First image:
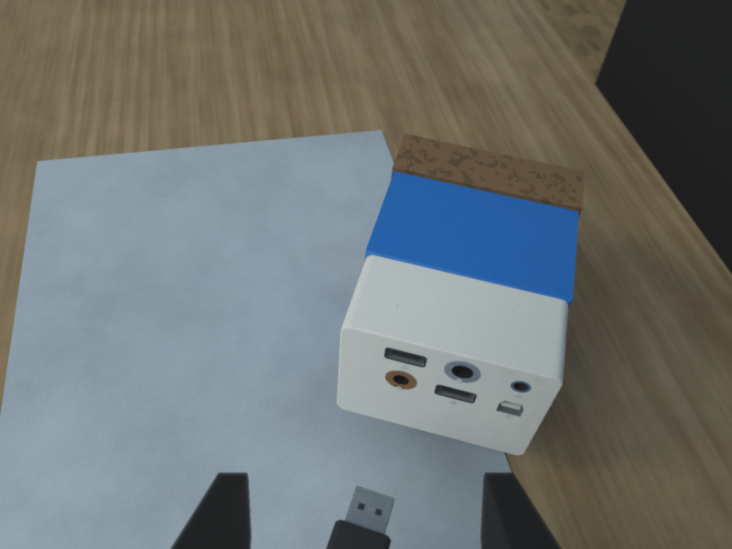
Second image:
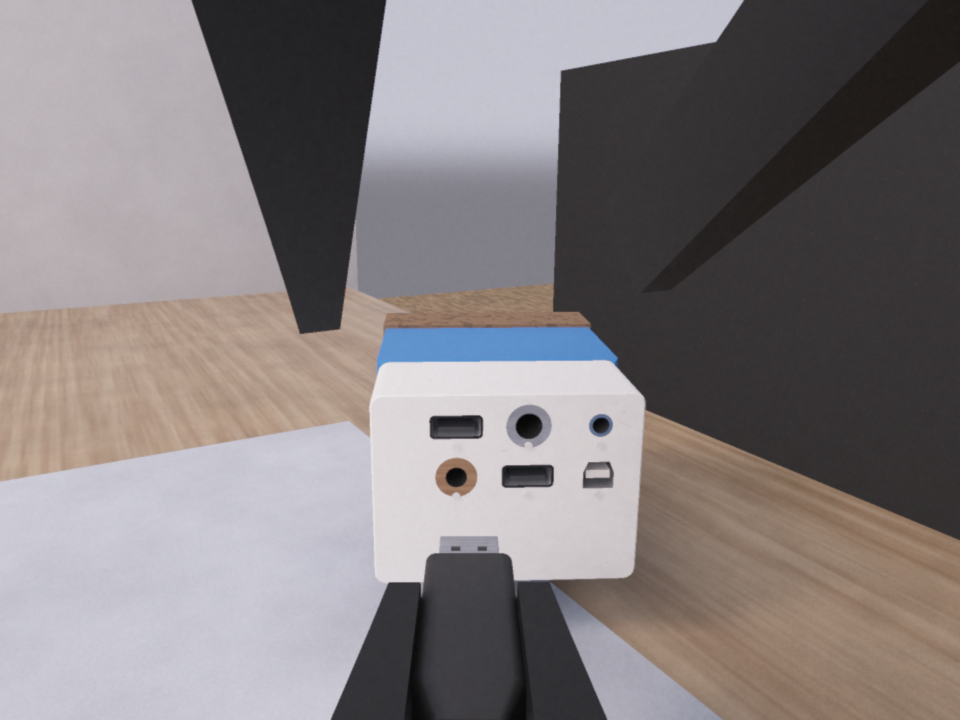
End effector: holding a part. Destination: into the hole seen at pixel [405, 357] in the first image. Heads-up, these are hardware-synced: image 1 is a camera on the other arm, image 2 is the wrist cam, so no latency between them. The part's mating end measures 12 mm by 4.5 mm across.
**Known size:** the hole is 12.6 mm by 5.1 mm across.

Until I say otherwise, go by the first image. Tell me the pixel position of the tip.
(375, 494)
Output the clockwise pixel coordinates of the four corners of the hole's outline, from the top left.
(387, 348), (425, 358), (423, 366), (386, 357)
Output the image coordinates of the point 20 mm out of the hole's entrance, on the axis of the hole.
(391, 410)
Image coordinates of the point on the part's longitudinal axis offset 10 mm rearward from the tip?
(365, 526)
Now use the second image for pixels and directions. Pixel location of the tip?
(469, 545)
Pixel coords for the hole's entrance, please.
(456, 427)
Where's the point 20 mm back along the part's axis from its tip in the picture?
(469, 599)
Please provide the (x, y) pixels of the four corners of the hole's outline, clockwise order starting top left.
(432, 418), (480, 417), (480, 436), (432, 436)
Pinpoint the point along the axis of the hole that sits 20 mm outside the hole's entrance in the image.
(458, 456)
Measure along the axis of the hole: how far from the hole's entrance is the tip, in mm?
43 mm
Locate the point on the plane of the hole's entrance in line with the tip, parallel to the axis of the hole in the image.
(461, 464)
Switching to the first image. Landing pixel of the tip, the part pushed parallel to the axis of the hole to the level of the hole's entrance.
(405, 375)
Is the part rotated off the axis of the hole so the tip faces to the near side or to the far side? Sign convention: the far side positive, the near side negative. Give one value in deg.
0.3
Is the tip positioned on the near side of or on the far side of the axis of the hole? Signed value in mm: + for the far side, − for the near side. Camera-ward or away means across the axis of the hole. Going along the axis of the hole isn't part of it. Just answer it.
10
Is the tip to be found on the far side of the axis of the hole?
yes
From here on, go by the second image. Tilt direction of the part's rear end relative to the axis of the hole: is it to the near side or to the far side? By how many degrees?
0.7 deg to the near side
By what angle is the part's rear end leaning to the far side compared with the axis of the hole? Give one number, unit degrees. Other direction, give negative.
-0.7
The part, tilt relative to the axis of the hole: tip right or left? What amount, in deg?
2.6 deg right
